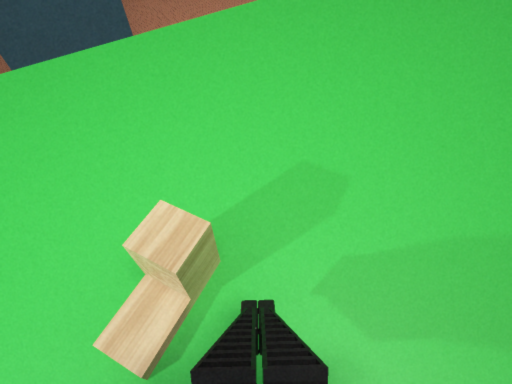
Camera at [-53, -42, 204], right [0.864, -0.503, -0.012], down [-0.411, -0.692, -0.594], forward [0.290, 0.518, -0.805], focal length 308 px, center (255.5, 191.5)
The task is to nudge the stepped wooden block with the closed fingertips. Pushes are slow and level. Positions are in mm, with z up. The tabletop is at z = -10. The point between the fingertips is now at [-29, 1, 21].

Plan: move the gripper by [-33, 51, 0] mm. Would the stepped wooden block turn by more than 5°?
No.
